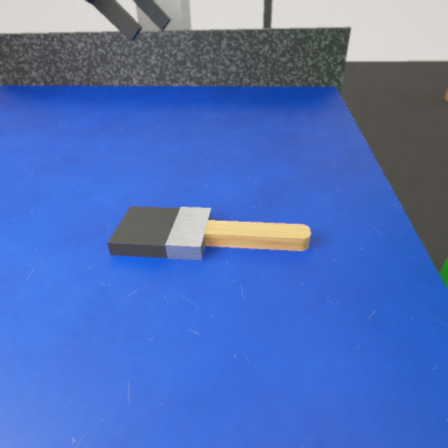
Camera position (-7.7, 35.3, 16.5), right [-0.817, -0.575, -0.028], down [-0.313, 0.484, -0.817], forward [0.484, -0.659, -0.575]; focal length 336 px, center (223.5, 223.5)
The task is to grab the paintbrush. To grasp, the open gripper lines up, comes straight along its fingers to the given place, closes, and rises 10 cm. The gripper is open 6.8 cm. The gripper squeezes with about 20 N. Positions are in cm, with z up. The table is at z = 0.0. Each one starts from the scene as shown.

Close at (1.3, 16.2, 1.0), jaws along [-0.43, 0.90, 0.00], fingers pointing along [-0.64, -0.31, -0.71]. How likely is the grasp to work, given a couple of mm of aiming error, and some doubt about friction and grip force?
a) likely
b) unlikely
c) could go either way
a

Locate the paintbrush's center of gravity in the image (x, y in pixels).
(194, 232)

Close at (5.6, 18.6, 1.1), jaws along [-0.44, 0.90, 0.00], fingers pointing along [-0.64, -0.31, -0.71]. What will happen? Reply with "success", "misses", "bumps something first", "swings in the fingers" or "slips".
success

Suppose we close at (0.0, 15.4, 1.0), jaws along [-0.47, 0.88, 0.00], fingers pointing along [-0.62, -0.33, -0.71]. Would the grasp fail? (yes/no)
no

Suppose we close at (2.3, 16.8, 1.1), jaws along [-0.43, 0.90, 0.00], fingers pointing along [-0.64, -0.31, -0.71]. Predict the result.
It's held firmly, and lifts cleanly.

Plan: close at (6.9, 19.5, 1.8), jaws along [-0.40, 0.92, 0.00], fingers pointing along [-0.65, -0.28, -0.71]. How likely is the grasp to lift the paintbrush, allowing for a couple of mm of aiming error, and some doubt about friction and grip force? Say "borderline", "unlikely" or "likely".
unlikely

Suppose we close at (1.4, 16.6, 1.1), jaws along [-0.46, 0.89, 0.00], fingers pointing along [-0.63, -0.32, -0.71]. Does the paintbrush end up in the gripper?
Yes

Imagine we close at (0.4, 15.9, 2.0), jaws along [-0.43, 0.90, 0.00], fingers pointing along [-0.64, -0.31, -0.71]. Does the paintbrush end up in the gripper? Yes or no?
No

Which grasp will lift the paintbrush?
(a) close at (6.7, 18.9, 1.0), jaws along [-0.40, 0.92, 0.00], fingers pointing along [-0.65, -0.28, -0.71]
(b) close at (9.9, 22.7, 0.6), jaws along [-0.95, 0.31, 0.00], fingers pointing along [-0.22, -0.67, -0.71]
(a)
